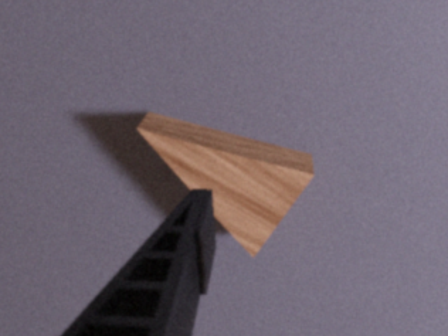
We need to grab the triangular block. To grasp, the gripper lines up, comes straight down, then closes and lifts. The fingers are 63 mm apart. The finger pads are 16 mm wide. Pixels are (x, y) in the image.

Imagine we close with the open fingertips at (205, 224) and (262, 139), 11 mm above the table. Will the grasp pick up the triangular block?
Yes.
